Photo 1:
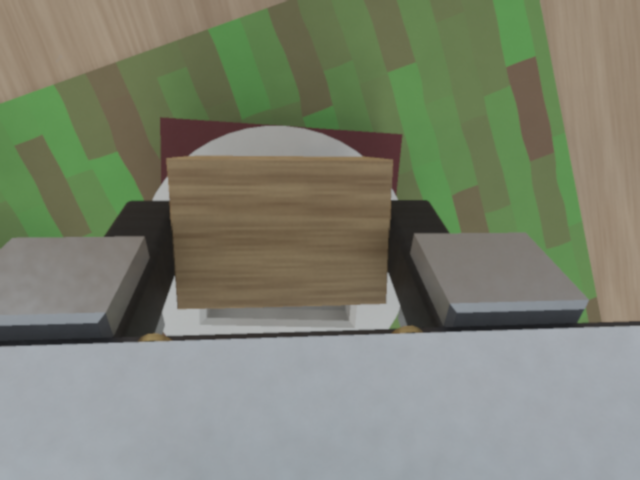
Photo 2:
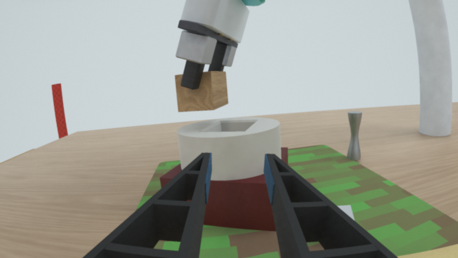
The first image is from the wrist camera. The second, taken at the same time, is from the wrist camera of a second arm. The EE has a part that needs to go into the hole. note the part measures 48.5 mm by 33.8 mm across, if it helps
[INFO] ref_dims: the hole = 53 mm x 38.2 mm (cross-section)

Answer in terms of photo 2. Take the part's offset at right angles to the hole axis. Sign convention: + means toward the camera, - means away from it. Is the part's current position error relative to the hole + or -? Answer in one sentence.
The error is -.

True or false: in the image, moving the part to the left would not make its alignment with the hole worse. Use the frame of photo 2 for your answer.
False

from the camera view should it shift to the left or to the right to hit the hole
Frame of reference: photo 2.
to the right

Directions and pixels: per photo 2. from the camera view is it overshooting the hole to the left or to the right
to the left
